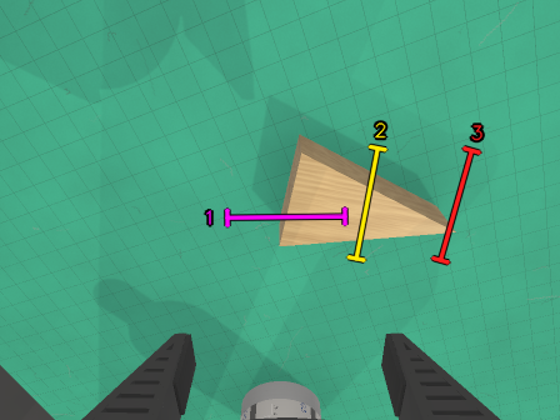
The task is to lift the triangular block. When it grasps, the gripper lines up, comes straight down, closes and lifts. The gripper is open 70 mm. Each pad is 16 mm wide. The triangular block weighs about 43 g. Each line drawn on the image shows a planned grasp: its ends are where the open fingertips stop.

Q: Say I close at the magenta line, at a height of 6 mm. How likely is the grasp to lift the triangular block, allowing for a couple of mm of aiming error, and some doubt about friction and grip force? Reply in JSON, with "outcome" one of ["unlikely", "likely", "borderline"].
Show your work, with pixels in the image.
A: Open fingertips: (227, 217) and (345, 216)
Way in: a finger hits the triangular block at (353, 240).
Answer: {"outcome": "unlikely"}
